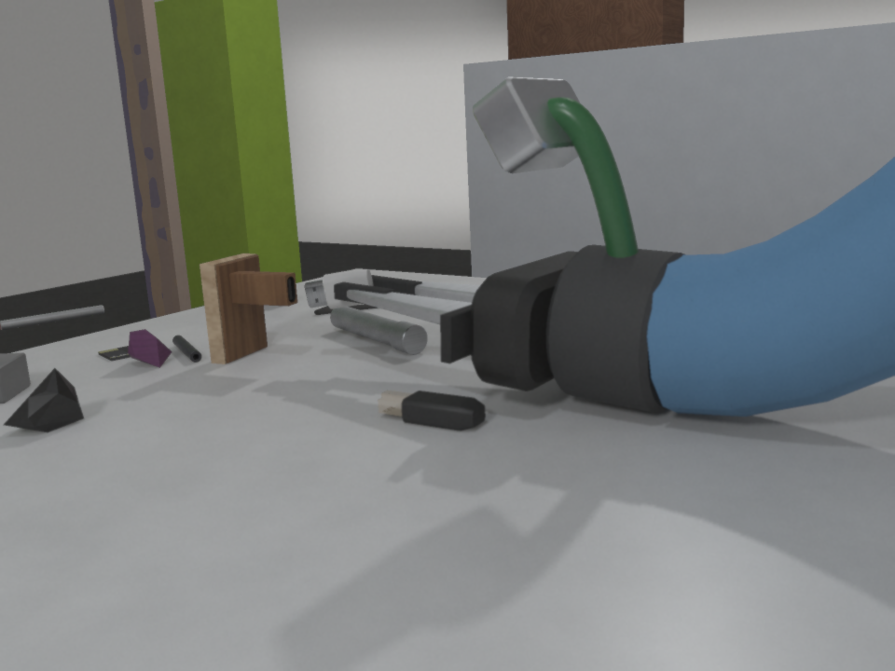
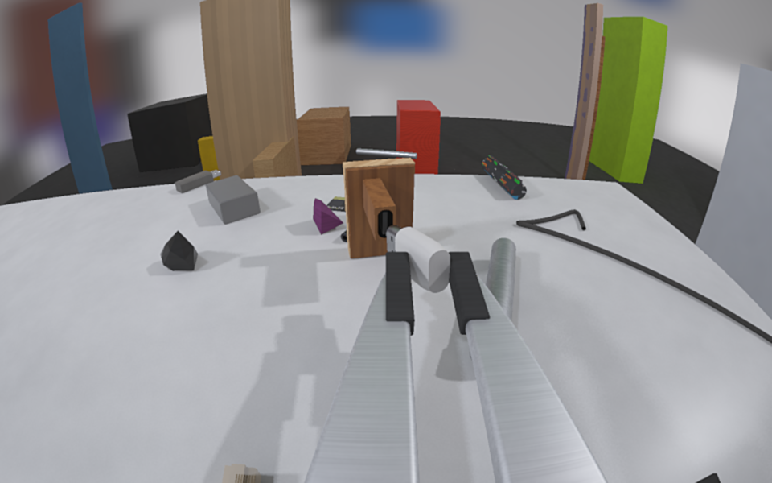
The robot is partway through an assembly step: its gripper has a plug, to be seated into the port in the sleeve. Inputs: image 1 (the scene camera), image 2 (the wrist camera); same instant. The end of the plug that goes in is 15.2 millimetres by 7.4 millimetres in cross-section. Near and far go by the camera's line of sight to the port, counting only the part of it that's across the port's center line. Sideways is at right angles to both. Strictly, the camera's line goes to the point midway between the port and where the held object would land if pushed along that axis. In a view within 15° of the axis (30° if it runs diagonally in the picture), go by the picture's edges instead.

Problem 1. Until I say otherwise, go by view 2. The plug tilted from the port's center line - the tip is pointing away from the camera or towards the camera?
away
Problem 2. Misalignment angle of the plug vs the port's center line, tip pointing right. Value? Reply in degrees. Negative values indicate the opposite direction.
-17
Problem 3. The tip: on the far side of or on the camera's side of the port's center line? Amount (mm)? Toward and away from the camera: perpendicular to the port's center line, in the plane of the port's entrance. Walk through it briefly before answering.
View 2: tip at (393, 240), port at (385, 224)
View 1: tip at (308, 295), port at (291, 289)
Let g be the gap along the axis, d the offset away from view 2's camera, and s the offset to the right in view 2
s ≈ 0.5 mm
In view 2 it looks 8.5 mm out along the axis: 0.49 g + 0.87 d = 8.5
In view 1 it looks 9.8 mm out along the axis: 0.83 g + 0.31 d + 0.47 s = 9.8
Solving: g = 10.0 mm, d = 4.2 mm
=> 4.2 mm to the far side
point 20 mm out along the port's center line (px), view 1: (320, 290)
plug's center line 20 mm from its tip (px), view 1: (340, 289)
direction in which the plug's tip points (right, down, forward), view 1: [-0.97, 0.15, 0.20]
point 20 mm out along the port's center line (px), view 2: (394, 244)
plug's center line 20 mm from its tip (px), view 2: (415, 255)
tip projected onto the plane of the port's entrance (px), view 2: (389, 230)
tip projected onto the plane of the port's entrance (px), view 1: (293, 294)
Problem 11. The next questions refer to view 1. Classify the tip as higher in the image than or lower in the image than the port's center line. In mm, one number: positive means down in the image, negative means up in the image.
3.1
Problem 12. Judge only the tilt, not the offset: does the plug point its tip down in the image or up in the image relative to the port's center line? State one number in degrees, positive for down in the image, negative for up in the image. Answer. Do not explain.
11
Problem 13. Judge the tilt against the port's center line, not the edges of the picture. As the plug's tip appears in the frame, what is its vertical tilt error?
Tip tilted down
